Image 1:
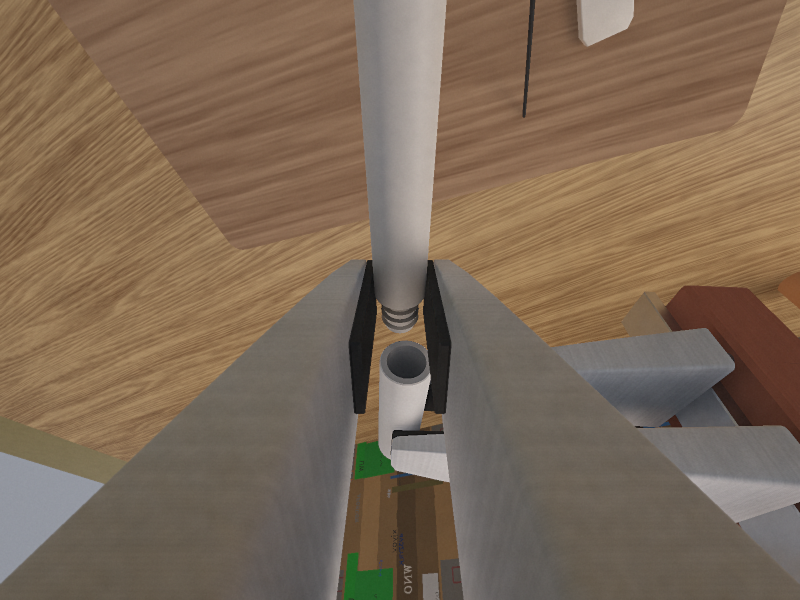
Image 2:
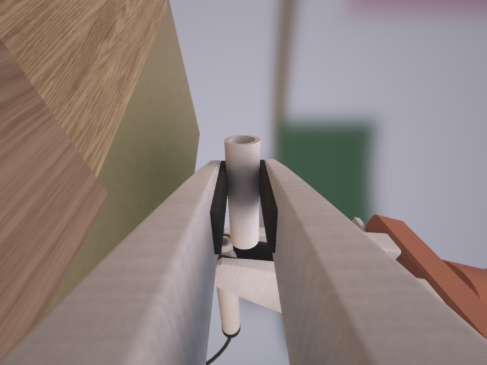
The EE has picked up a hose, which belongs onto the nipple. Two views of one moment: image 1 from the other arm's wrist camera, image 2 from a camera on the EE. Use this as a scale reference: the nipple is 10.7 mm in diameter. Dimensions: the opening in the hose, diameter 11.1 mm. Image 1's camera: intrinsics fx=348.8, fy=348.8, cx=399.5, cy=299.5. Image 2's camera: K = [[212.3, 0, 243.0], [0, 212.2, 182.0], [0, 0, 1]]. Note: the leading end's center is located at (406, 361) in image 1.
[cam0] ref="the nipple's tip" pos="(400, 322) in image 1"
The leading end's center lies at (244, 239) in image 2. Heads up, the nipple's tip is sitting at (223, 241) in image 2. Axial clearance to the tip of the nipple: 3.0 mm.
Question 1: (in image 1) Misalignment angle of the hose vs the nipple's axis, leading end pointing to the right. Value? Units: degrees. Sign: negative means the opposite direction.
3
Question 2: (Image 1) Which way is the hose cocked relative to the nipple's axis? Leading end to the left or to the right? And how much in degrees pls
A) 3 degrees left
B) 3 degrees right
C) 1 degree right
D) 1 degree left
B
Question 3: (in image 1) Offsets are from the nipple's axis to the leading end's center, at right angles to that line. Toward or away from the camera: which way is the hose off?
Toward the camera
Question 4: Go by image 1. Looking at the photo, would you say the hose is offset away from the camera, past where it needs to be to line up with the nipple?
No
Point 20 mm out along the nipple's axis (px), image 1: (400, 361)
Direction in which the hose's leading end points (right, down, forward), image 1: [0.05, -0.70, -0.71]
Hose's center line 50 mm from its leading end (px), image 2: (242, 149)
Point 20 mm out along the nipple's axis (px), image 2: (220, 212)
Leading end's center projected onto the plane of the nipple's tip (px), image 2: (244, 243)
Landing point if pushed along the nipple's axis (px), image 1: (406, 355)
